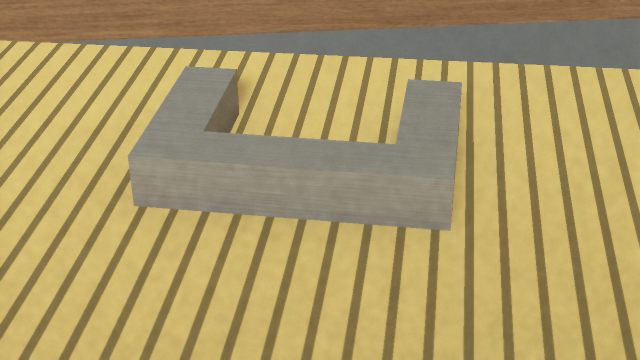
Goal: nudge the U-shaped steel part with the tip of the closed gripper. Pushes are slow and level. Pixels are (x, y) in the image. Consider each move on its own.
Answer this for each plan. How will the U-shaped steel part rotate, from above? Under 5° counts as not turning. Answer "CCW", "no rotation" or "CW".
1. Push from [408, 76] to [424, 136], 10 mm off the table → CW
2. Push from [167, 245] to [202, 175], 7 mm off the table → CW
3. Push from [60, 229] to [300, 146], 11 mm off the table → CW
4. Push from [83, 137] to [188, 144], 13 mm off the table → no rotation
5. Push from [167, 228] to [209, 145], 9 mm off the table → CW
